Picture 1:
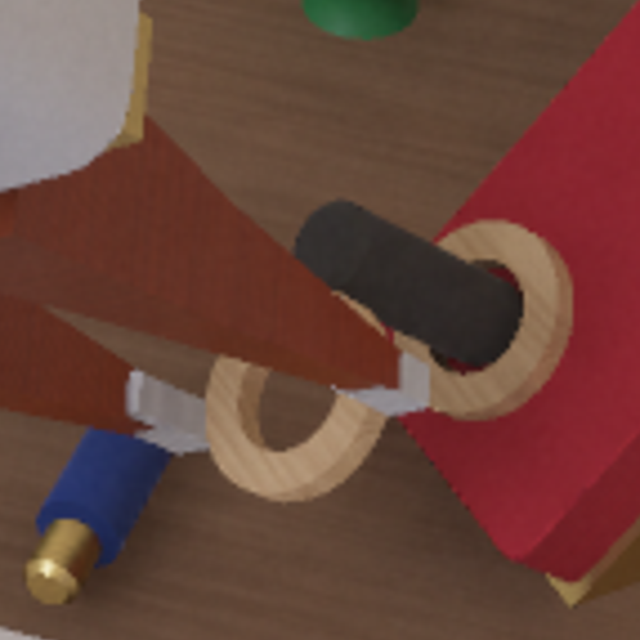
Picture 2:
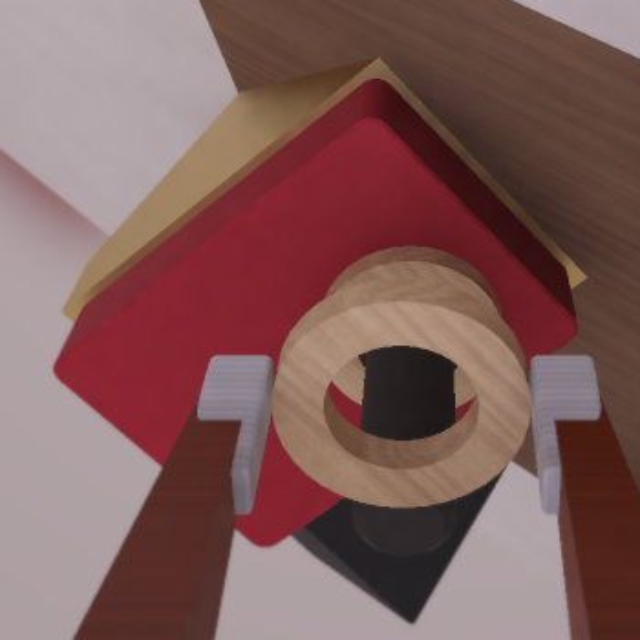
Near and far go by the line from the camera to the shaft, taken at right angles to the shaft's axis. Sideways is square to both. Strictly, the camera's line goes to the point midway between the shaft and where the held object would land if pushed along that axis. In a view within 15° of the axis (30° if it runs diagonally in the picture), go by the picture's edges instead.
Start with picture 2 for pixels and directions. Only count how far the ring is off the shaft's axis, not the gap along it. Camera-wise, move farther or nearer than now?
Farther
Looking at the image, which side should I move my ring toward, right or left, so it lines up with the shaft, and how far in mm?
Right, 1 mm
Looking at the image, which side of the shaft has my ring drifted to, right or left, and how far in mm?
Left, 1 mm
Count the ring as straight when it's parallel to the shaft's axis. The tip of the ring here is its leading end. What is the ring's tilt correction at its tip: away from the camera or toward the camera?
The tip needs 2° away from the camera.
